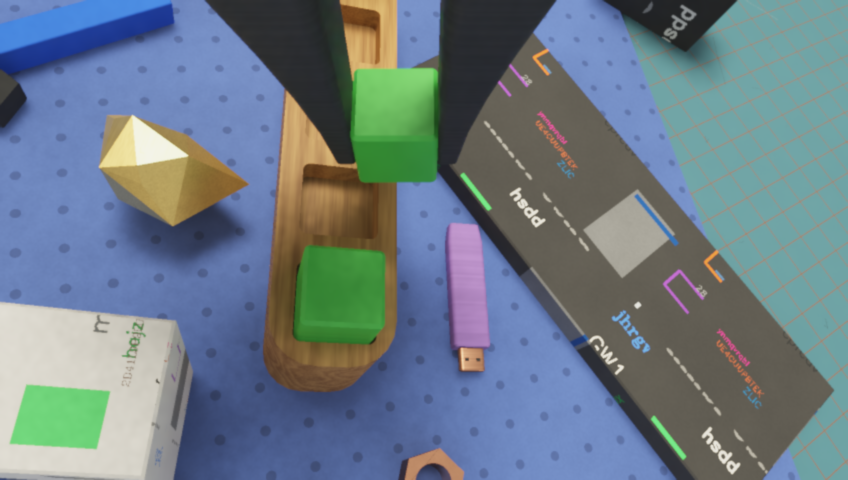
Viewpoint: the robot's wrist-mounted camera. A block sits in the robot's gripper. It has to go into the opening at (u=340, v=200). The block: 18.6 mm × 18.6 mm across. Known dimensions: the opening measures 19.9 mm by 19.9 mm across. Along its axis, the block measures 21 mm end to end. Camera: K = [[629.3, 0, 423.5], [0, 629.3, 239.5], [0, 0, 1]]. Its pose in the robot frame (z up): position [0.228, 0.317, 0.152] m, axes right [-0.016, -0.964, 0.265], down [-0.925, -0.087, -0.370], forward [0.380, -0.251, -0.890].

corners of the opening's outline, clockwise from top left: (303, 162), (378, 171), (377, 239), (298, 232)
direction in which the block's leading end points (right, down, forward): [0.00, 0.37, 0.93]
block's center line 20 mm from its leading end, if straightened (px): (419, 104)
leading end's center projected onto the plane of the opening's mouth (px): (385, 177)

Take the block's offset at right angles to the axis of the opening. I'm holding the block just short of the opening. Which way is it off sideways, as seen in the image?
Right.

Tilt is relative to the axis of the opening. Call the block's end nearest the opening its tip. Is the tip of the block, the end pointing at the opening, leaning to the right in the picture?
Yes

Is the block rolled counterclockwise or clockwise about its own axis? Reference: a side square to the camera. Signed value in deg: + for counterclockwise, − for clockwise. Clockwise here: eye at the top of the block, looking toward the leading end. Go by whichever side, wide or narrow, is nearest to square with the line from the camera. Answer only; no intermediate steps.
-5

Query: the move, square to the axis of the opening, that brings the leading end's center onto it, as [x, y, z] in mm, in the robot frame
[-8.2, 11.9, 0.0]

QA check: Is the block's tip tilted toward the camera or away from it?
The tip is tilted 6° away from the camera.

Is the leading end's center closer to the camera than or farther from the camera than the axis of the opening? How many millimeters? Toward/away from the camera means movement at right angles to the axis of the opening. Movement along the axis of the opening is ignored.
farther, 11 mm

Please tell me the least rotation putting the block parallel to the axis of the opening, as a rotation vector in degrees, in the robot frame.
[15, 1, 0]

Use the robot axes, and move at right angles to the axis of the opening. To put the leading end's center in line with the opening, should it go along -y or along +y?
+y
